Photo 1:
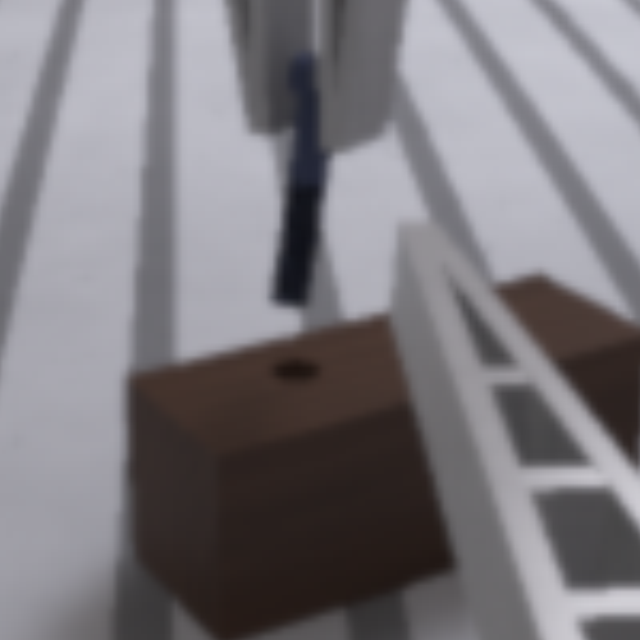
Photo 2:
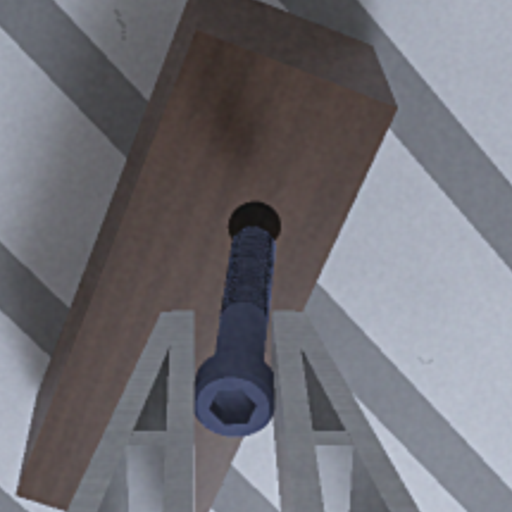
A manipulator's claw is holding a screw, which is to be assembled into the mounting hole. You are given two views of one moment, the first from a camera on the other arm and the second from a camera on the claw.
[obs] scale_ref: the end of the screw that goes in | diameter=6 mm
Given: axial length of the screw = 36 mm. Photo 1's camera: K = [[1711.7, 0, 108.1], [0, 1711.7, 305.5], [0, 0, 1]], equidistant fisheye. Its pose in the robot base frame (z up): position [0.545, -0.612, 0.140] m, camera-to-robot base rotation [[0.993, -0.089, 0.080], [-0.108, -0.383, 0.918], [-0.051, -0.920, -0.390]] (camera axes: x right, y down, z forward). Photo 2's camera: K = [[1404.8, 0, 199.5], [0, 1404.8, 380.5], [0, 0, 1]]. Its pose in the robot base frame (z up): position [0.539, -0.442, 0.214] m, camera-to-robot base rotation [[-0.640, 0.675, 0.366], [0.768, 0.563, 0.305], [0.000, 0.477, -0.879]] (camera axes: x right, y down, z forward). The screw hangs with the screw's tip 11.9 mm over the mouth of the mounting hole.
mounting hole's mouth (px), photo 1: (296, 370)
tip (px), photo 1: (289, 301)
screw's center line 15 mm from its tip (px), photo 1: (304, 202)
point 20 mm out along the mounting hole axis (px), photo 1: (294, 243)
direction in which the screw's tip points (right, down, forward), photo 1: [-0.10, 0.92, 0.37]
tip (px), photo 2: (253, 245)
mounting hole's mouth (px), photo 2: (254, 226)
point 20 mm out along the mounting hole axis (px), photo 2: (259, 286)
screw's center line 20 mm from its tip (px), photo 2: (242, 329)
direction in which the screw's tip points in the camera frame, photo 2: [0.10, -0.58, 0.81]
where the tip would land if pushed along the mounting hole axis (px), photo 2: (250, 212)
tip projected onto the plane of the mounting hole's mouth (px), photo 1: (290, 376)
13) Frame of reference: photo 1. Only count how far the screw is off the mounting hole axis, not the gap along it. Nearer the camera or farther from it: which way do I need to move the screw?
Farther from it.
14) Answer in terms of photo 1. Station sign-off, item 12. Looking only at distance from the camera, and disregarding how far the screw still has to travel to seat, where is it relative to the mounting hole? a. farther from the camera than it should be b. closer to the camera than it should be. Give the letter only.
b
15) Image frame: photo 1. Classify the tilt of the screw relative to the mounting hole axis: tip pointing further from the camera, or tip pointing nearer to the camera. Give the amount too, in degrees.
2.0° nearer
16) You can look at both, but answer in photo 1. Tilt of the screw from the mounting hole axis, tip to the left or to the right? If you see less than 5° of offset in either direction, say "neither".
left
